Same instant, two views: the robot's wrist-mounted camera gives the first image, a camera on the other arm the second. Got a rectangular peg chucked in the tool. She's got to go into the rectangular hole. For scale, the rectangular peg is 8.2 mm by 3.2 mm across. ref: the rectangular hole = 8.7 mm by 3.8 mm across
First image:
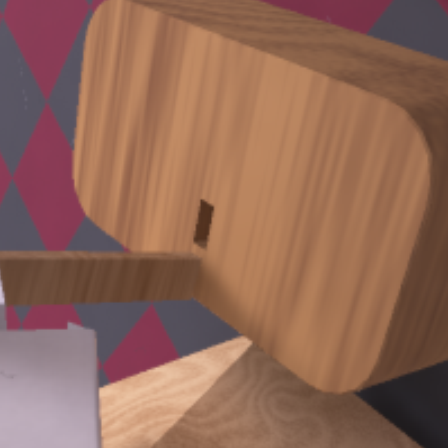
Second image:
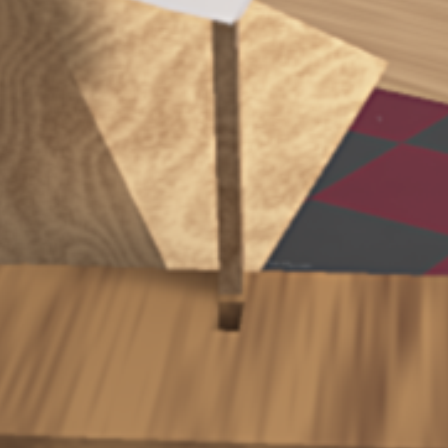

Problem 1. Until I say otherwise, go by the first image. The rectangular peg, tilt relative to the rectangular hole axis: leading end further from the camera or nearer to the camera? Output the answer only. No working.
further
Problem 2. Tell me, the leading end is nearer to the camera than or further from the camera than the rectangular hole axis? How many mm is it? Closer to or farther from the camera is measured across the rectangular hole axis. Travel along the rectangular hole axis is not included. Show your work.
The first image: leading end at [192, 275], rectangular hole at [203, 224]
The second image: leading end at [232, 278], rectangular hole at [228, 316]
Let g be the gap along the axis, d the offset away from the first image's camera, and s the offset downward in the first image
s ≈ 8.8 mm
In the first image it looks 3.6 mm out along the axis: 0.78 g + 0.63 d - 0.02 s = 3.6
In the second image it looks 0.6 mm across the axis (right is positive): 0.9 d - 0.45 s = 0.6
Solving: g = 0.7 mm, d = 5.1 mm
So: further, 5.1 mm
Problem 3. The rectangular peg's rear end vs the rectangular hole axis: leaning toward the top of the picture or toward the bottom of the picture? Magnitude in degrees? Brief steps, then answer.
Leading end at [192, 275]
30 mm back along its center line: [55, 277]
If it were straight, that would be at [51, 305]
The difference has a component of 26.6 px toward the top of the picture
At about 6.02 px/mm, that's 26.6 / 6.02 = 4.4 mm
Its rear end leans asin(4.4 / 30) = 8° that way, so its leading end points toward the bottom of the picture
So: up, 8°
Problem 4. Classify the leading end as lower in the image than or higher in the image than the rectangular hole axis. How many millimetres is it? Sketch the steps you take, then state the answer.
Leading end at [192, 275], rectangular hole at [203, 224]
Gap along the axis ≈ 0.8 mm
Pushed straight in, it lands at [195, 275]
Its miss has a component of 47.9 px toward the bottom of the picture
Scale that way ≈ 5.46 px/mm
Offset = 47.9 / 5.46 = 8.8 mm
So: lower, 8.8 mm
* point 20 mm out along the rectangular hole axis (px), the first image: [110, 241]
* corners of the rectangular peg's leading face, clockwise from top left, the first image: [192, 252], [203, 258], [191, 299], [180, 292]
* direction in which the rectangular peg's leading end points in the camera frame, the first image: [0.81, -0.02, 0.59]
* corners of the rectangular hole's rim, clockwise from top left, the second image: [217, 301], [244, 302], [239, 331], [211, 330]
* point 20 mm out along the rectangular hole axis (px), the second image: [226, 180]
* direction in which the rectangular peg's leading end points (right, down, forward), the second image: [0.01, 0.87, 0.49]
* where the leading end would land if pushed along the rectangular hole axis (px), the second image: [232, 283]
